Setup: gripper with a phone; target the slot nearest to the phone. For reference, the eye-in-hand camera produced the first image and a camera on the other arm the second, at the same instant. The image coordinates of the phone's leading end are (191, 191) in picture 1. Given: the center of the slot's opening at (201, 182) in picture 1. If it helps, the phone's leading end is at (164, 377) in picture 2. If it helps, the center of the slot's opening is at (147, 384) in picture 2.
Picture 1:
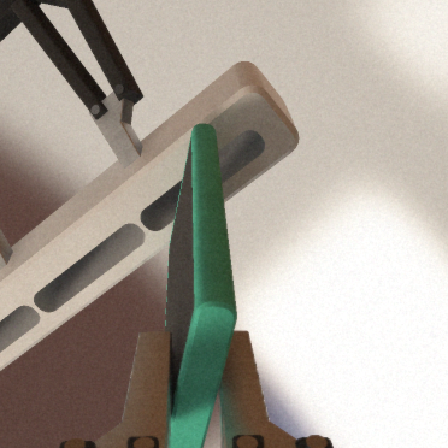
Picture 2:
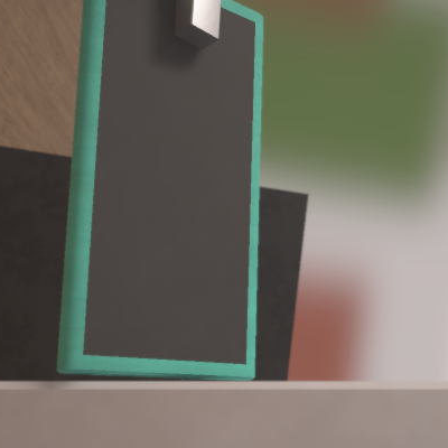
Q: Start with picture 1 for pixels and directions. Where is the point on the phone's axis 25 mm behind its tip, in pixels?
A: (191, 216)
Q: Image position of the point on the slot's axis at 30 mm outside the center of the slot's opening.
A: (202, 212)
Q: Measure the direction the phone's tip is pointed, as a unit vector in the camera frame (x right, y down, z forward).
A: [-0.01, -0.45, 0.89]
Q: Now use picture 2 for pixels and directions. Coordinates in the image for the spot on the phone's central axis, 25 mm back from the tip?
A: (167, 299)
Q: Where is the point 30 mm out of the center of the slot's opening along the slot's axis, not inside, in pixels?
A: (151, 290)
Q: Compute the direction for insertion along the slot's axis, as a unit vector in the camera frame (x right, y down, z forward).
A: [0.00, 0.99, -0.15]
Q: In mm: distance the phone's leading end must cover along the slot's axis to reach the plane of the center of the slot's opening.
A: 2.3 mm
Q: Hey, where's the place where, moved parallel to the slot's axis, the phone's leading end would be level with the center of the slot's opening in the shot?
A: (163, 384)
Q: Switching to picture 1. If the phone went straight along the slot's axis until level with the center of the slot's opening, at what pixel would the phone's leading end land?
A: (191, 189)
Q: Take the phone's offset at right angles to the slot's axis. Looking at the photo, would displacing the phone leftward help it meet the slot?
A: No
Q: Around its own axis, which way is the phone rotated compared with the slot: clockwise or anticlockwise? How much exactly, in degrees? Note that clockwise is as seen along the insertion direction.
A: 39° anticlockwise
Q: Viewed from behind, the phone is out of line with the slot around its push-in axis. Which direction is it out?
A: Counterclockwise
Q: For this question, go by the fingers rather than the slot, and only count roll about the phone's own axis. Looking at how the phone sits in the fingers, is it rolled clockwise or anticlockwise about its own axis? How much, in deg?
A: 12° clockwise
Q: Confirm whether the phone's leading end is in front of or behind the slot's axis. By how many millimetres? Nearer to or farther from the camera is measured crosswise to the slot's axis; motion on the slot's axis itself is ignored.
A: 3.2 mm behind
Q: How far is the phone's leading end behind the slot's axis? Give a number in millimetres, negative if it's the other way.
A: 3.2
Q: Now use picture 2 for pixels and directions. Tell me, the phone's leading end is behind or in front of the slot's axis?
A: In front
